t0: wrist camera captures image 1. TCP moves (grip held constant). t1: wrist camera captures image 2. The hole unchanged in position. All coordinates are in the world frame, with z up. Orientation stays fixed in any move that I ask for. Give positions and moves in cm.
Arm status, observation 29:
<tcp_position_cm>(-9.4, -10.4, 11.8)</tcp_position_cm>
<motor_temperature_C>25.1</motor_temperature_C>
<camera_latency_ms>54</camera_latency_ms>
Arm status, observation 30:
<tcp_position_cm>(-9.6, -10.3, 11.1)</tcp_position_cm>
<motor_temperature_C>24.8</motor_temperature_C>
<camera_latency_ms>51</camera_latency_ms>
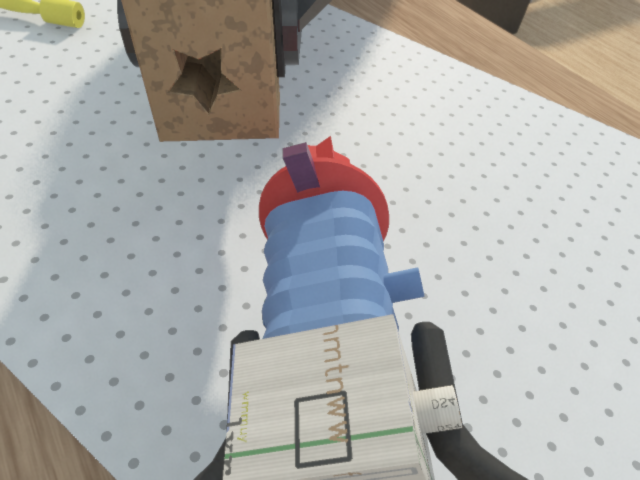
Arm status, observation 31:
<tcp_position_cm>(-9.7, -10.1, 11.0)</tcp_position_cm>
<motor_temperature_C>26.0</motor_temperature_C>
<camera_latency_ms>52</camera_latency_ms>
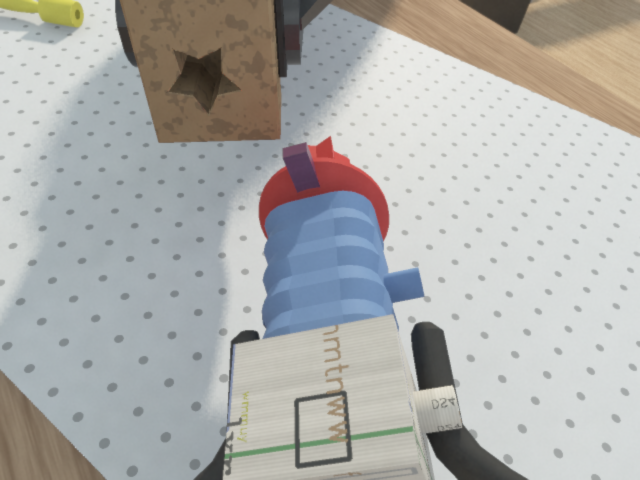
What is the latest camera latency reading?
52 ms
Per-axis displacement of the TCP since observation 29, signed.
(-0.3, 0.3, -0.8)
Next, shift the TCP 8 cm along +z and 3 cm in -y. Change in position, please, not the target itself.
(0.0, -3.0, 8.0)
